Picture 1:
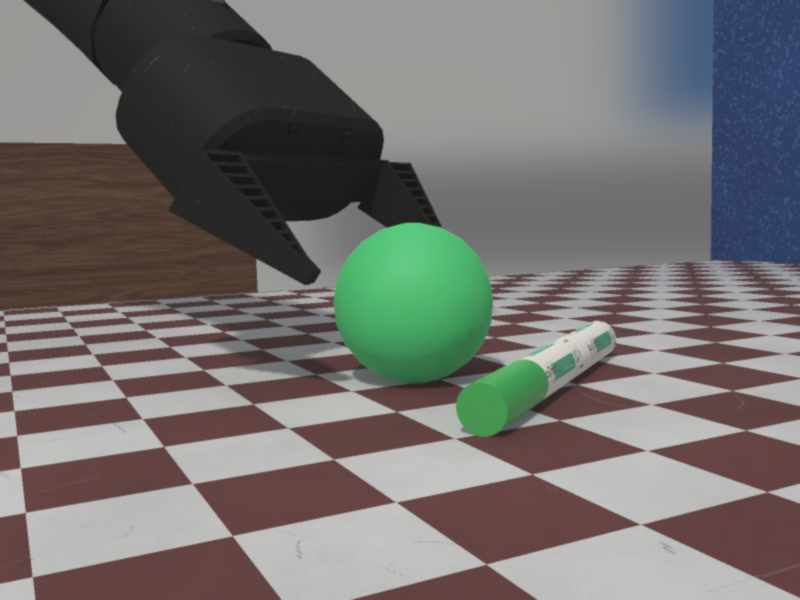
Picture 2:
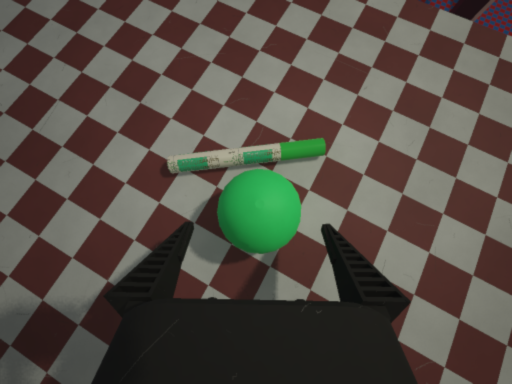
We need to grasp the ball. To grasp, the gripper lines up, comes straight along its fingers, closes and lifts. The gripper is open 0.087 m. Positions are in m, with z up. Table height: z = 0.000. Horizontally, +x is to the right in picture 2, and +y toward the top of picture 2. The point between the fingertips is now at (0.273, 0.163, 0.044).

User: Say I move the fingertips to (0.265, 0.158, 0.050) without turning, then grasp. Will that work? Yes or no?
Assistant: No
